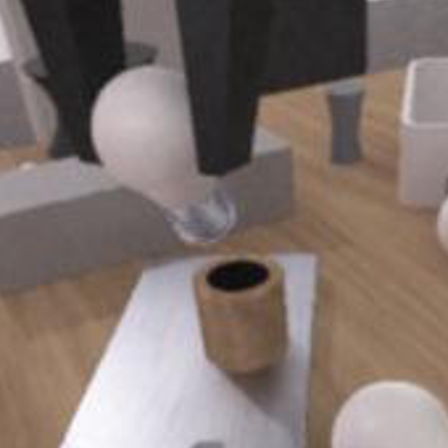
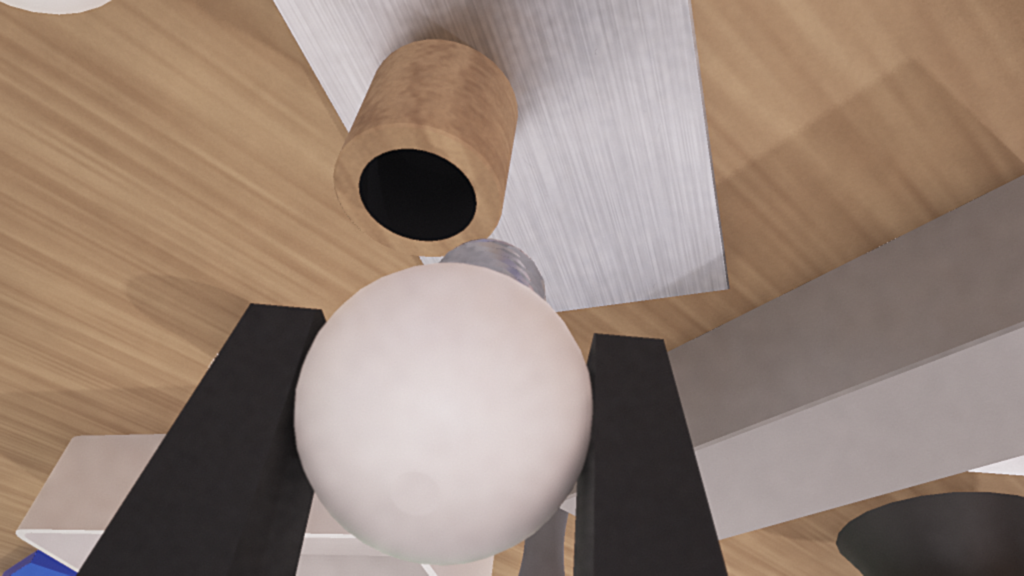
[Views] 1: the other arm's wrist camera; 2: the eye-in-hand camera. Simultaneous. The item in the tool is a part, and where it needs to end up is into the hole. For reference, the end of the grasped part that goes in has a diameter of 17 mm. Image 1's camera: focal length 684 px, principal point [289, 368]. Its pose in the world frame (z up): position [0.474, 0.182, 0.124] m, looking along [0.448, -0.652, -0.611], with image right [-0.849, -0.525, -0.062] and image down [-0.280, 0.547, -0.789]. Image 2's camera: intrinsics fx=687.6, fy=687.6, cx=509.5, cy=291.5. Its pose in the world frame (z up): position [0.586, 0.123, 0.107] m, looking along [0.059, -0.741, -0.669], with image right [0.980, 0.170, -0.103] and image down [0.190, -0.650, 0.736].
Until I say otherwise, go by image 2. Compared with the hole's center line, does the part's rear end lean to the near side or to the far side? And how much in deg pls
near side, 28.8°
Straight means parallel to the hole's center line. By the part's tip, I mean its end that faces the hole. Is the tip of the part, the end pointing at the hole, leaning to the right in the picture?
Yes
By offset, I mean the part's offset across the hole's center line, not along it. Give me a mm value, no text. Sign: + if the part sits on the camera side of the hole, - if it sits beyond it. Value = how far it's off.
-4.8
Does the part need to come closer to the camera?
Yes.
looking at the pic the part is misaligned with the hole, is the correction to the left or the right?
to the left
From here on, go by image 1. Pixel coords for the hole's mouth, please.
[237, 275]
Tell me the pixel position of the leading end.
[207, 221]
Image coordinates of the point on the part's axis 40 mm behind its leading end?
[144, 115]
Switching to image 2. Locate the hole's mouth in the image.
[417, 197]
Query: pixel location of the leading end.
[488, 293]
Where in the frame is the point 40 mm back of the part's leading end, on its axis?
[436, 436]
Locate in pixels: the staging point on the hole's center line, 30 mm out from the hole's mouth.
[368, 362]
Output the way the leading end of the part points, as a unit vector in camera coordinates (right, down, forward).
[0.09, -0.31, 0.95]
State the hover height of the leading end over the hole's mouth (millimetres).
10.9 mm
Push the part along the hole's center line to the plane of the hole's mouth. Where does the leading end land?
[497, 240]
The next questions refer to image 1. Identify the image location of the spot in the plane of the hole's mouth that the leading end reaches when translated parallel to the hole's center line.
[212, 256]
